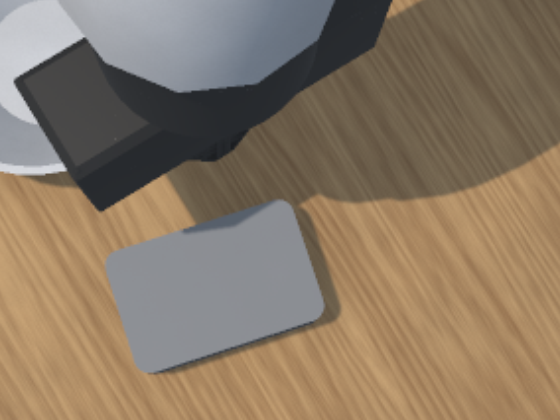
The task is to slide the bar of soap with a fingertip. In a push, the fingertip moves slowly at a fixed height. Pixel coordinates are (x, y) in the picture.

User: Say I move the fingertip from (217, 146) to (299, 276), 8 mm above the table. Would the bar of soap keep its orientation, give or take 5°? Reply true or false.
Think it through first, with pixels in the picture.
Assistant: In the picture, it goes mostly down.
The center of mass is at (215, 288).
The push's line passes right of the center of mass.
Pushing down, right of the center of mass, turns it clockwise.
Answer: false
